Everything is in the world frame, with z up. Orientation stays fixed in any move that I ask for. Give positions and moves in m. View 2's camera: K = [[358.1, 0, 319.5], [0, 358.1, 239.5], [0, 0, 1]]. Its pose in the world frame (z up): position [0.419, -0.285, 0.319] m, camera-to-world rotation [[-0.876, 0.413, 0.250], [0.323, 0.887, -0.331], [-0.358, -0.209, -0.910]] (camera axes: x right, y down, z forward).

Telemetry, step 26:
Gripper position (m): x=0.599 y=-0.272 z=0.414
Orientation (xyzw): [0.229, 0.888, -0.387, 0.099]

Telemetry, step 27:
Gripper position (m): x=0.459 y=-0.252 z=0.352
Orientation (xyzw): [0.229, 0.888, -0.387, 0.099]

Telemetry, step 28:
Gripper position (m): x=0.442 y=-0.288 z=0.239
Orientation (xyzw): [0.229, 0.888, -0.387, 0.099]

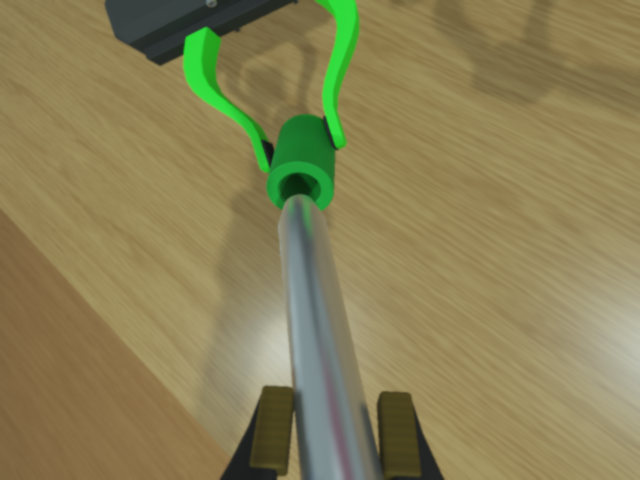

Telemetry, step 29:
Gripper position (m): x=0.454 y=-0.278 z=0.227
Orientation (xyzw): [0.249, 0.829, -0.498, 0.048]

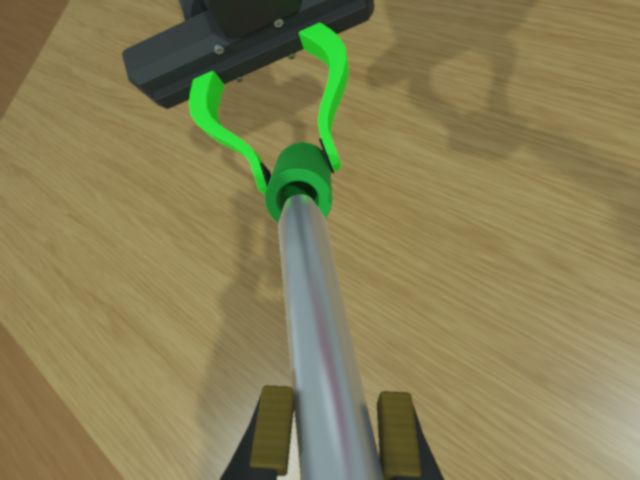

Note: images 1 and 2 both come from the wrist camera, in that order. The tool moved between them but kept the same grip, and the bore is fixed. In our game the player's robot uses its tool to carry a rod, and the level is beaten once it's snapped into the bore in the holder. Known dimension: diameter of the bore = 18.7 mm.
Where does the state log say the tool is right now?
x=0.454 y=-0.278 z=0.227

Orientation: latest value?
[0.249, 0.829, -0.498, 0.048]
